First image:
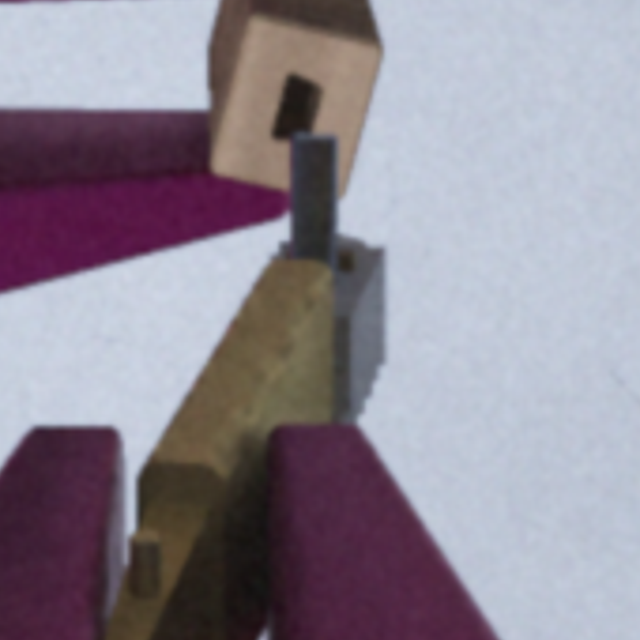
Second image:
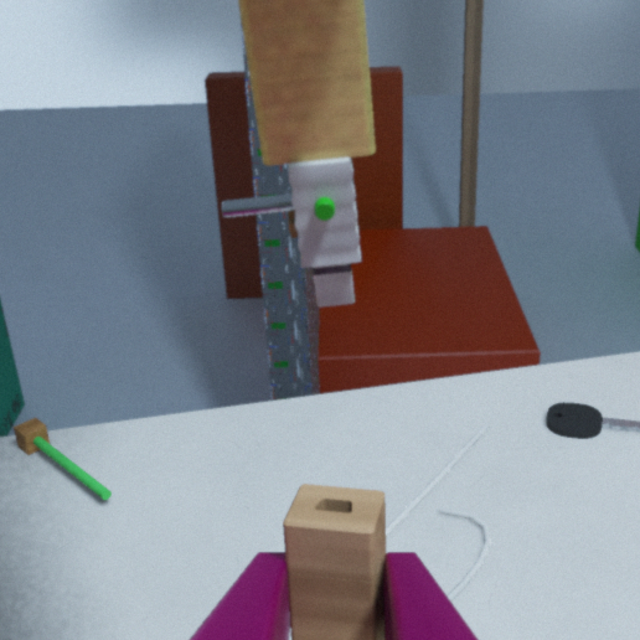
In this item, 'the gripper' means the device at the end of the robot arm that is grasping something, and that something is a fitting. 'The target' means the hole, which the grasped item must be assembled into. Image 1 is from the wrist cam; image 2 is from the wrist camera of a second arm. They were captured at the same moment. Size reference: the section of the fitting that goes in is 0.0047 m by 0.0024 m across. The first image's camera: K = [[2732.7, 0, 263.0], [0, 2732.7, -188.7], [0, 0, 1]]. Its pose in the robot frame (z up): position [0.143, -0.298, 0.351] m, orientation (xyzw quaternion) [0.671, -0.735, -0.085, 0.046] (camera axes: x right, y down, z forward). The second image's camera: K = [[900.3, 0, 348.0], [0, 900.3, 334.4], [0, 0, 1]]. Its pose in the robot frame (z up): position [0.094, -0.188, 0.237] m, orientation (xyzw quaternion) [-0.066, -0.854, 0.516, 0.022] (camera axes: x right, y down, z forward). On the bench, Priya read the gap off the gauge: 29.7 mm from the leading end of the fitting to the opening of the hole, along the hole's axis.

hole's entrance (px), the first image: [298, 109]
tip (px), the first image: [349, 268]
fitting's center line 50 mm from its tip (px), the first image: [188, 585]
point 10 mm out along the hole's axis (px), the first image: [304, 152]
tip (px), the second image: [335, 300]
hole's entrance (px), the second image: [335, 505]
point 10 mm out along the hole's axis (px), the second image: [332, 442]
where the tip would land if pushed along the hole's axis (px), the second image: [343, 497]
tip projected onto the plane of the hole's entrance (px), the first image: [323, 126]

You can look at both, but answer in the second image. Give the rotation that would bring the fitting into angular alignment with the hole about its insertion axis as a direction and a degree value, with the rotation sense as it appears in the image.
clockwise 14.3 deg

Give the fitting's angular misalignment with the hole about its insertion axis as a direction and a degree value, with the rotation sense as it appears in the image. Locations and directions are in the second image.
anticlockwise 14.3 deg

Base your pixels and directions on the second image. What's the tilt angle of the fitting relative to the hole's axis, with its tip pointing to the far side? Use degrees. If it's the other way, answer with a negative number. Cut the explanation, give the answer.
12.0

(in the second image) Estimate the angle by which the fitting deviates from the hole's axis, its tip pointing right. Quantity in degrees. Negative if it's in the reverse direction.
3.6

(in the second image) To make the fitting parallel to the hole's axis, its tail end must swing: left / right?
right

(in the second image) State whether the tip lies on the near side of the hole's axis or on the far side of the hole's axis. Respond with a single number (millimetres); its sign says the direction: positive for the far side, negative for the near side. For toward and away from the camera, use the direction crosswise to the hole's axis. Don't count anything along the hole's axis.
2

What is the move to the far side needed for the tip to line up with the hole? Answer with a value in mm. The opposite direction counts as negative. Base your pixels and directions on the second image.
-2
